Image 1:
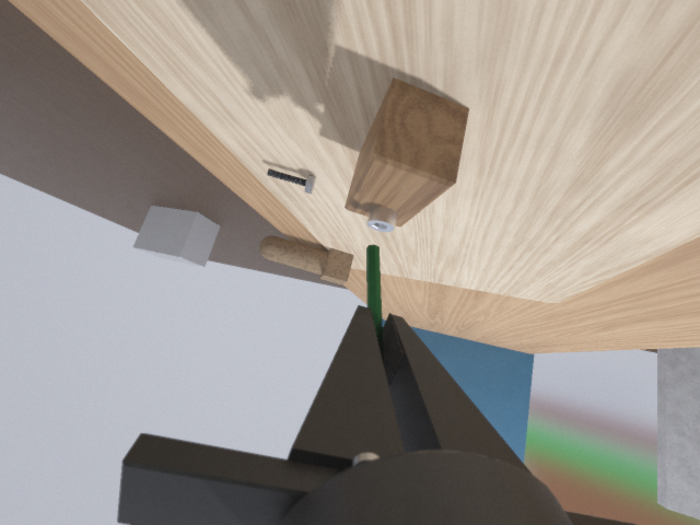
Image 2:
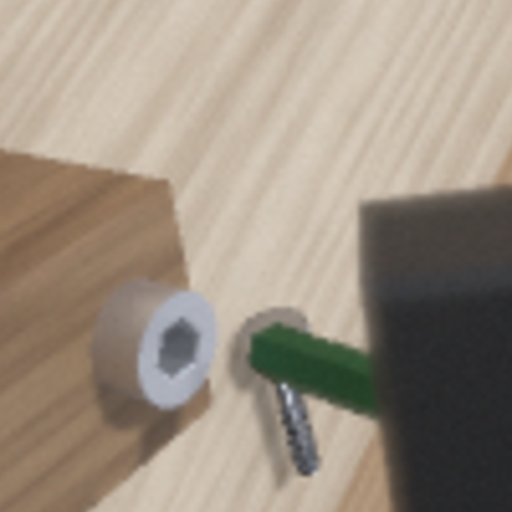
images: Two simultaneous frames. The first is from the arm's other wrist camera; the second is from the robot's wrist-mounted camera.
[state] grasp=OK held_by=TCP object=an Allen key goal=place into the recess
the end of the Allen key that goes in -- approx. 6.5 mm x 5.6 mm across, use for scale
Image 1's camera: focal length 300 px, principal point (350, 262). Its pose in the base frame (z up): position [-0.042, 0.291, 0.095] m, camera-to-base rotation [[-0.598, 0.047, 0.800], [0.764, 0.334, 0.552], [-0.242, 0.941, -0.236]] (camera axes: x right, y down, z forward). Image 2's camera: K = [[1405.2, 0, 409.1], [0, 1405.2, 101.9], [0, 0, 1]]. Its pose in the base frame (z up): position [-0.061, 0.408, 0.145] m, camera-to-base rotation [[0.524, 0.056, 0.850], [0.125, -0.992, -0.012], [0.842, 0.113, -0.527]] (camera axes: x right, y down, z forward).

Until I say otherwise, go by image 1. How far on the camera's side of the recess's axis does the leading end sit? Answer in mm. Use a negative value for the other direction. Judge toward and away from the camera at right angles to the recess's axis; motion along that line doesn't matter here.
-3.9
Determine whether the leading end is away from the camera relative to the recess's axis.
Yes
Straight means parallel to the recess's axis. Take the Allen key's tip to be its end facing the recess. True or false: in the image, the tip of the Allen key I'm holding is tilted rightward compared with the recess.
False
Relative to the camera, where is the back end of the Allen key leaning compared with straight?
Toward the camera
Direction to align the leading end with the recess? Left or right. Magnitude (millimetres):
Right, 1.2 mm
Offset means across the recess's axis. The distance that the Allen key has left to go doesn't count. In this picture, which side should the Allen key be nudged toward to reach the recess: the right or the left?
It should be nudged toward the right.
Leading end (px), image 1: (372, 247)
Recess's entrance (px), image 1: (380, 226)
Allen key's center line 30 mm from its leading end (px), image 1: (374, 306)
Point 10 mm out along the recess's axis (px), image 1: (375, 245)
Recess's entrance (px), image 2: (179, 348)
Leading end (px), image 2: (268, 350)
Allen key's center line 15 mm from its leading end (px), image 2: (348, 378)
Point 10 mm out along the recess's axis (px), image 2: (248, 367)
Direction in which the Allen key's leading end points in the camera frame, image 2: [-0.63, -0.06, 0.77]
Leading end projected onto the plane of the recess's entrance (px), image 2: (202, 333)
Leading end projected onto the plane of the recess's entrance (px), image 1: (377, 228)
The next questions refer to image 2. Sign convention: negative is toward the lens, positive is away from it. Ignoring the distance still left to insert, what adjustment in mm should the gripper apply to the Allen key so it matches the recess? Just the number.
-3.3
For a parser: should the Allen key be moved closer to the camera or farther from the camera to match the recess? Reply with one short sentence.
It should be moved closer to the camera.
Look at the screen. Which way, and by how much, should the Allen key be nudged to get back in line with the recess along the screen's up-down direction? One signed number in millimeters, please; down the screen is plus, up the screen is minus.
+2.4 mm
